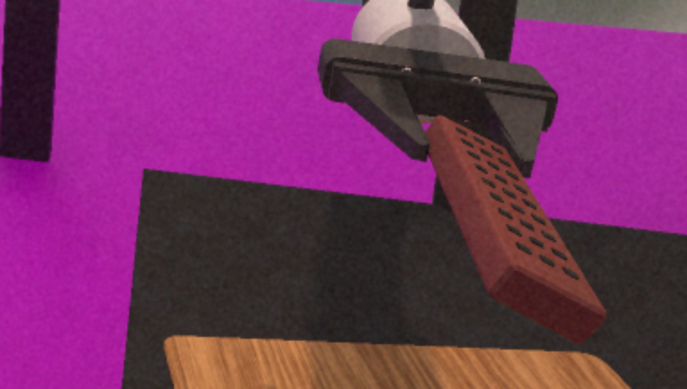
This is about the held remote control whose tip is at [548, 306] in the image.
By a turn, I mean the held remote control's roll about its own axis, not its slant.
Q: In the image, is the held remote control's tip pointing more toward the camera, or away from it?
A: Toward
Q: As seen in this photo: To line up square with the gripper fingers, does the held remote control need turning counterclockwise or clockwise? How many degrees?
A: Counterclockwise, 21°
